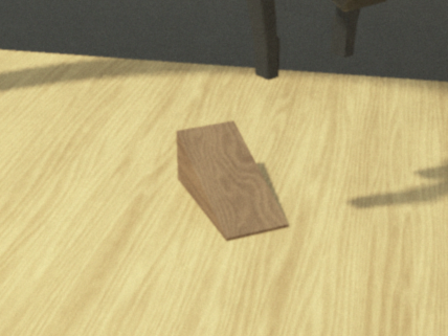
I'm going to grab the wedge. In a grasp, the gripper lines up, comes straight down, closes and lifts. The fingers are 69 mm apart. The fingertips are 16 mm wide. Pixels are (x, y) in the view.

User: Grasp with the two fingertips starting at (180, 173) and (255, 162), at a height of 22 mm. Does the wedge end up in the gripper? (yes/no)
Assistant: yes
